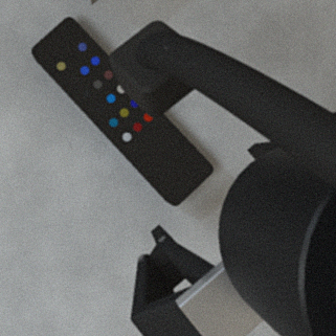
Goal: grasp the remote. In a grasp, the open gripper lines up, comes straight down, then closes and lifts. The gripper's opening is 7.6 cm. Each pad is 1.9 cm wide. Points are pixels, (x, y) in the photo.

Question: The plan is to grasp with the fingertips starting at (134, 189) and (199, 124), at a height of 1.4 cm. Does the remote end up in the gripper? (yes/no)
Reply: yes
